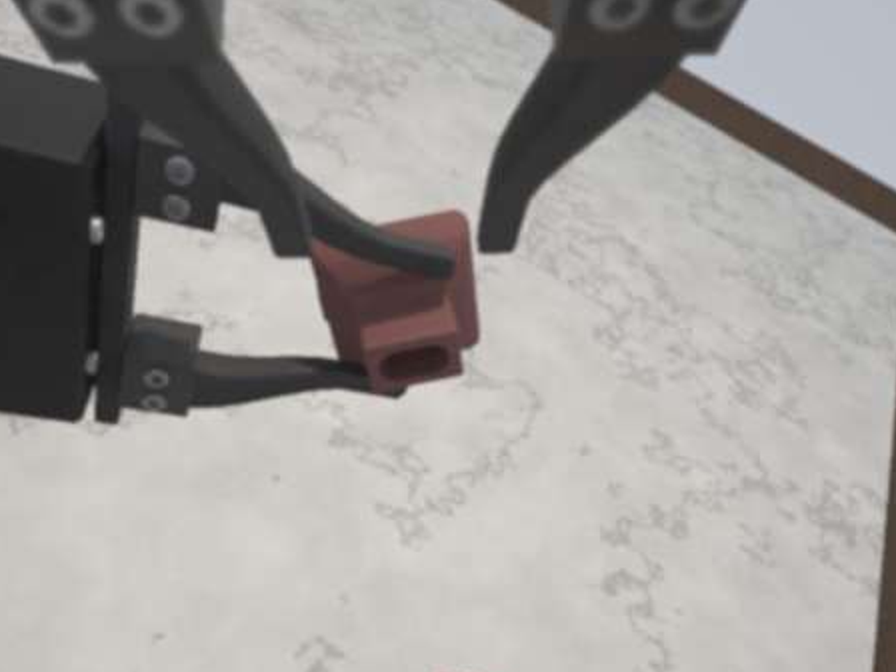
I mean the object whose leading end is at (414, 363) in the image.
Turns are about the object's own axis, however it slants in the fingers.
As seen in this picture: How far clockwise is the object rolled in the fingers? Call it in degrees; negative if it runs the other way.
-26
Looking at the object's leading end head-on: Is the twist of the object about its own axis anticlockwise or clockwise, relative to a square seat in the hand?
anticlockwise
